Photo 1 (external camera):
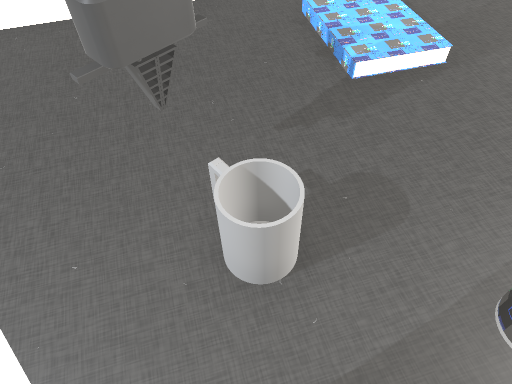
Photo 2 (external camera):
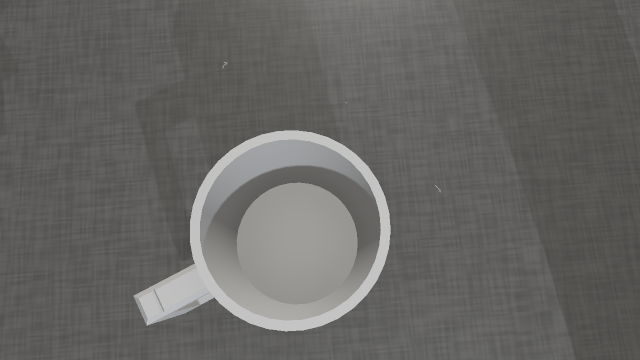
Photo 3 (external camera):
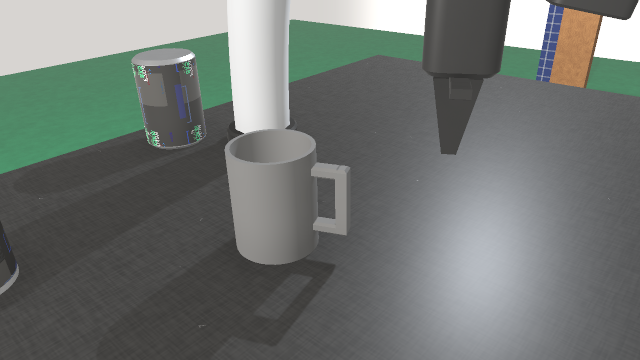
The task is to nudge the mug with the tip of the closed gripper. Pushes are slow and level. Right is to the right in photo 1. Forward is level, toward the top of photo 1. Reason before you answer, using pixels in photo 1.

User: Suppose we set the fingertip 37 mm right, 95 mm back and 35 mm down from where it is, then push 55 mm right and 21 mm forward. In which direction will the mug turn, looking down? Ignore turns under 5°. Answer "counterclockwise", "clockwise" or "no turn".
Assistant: Center of mass: (255, 222)
Path: (194, 210) to (260, 190)
Looking along the push, its line passes 16 mm left of the center of mass.
Pushing on the left turns it clockwise.
Answer: clockwise
